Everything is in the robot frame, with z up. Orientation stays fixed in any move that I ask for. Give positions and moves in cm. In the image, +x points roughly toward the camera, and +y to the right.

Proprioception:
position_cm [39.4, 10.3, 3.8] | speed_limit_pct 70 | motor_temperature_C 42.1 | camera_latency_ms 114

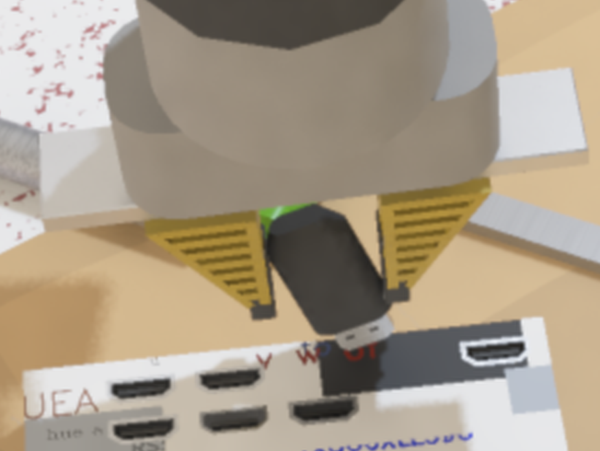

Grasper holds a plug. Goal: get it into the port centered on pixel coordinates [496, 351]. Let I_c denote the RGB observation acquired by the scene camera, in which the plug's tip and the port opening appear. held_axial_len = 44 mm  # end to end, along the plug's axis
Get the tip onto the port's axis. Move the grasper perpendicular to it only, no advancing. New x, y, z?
[39.6, 13.4, 3.8]
